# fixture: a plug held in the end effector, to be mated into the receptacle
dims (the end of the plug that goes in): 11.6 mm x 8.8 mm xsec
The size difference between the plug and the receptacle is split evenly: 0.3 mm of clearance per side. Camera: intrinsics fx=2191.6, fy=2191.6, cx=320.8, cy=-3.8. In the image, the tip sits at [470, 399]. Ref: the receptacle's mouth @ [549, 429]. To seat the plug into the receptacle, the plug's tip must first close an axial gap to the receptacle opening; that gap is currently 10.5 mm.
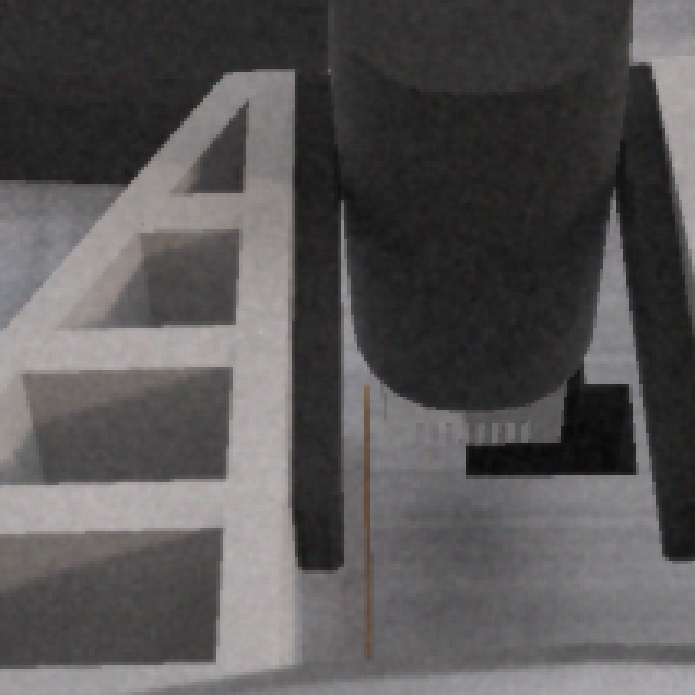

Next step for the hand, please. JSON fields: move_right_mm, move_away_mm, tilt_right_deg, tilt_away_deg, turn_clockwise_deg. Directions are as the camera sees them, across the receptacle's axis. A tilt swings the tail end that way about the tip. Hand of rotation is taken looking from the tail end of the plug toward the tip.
{"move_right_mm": 5.6, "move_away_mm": 3.3, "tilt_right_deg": 0, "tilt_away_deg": 4, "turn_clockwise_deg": 1}
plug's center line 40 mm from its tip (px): [477, 107]
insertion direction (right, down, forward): [0.04, 0.59, 0.81]
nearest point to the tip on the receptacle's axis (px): [555, 363]
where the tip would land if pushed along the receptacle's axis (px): [467, 464]
